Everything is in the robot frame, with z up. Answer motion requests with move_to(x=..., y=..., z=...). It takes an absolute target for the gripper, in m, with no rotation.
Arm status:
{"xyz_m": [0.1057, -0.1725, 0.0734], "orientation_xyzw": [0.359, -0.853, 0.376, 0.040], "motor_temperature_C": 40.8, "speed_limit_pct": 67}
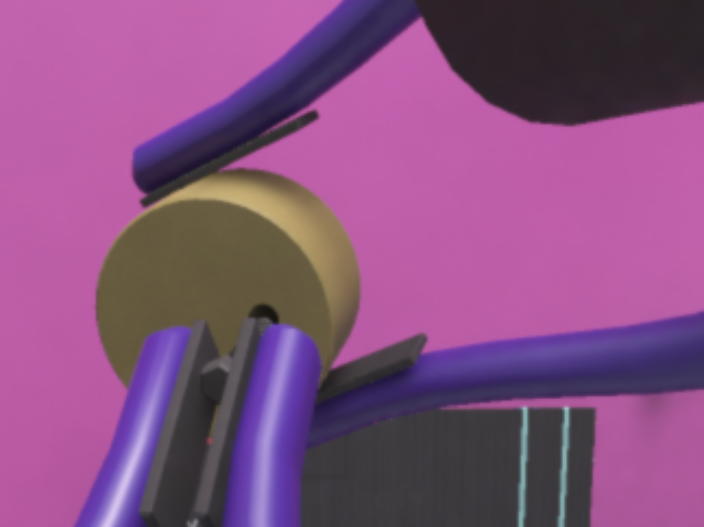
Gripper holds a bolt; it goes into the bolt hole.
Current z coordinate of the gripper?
0.0734 m
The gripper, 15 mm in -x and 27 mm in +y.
move_to(x=0.0907, y=-0.1455, z=0.0734)
